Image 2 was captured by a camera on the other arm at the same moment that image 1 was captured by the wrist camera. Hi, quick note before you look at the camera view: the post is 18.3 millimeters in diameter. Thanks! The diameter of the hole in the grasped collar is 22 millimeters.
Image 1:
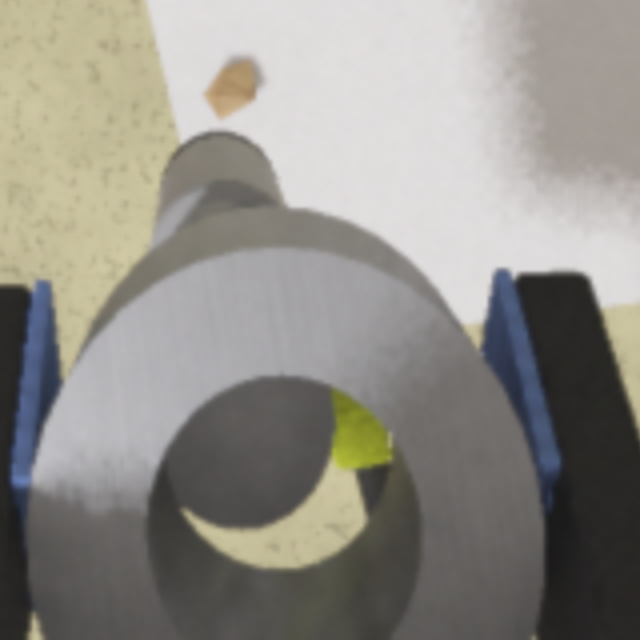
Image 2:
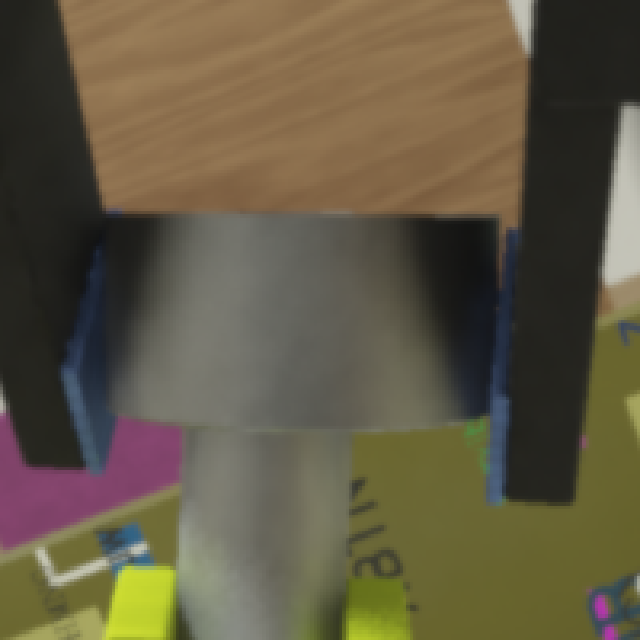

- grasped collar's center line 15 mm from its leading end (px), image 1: x=282, y=501

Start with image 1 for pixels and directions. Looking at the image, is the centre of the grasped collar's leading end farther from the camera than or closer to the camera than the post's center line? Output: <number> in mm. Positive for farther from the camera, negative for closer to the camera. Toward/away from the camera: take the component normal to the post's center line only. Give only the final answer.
1.3
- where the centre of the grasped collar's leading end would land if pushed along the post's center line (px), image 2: x=299, y=417
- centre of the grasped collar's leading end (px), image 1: x=277, y=436
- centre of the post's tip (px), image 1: x=241, y=423
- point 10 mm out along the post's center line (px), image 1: x=245, y=463
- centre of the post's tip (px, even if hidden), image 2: x=268, y=414

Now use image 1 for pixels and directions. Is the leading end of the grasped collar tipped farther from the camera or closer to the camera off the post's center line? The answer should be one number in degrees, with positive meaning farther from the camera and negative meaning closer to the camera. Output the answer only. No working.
1

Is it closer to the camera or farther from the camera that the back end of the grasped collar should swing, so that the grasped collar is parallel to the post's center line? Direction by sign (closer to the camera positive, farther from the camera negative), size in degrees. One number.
-1
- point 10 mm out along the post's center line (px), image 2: x=272, y=320
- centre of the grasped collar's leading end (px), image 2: x=299, y=406

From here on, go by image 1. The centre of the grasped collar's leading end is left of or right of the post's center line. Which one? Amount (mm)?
3.3 mm right
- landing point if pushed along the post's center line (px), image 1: x=276, y=432
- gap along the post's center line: 1.1 mm
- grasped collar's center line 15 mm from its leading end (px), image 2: x=301, y=264
